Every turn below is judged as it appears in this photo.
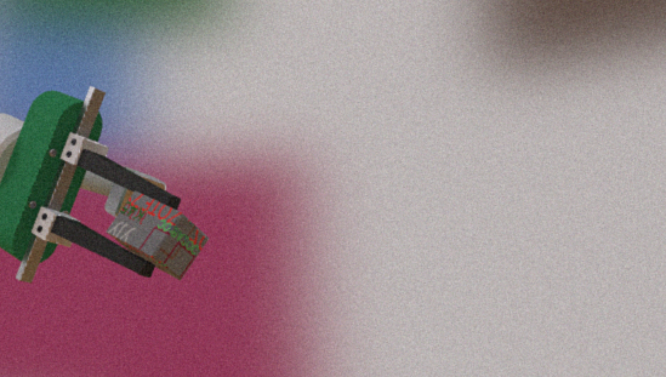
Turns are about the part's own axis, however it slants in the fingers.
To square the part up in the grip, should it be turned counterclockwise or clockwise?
counterclockwise
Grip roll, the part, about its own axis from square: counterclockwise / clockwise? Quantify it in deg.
18° clockwise
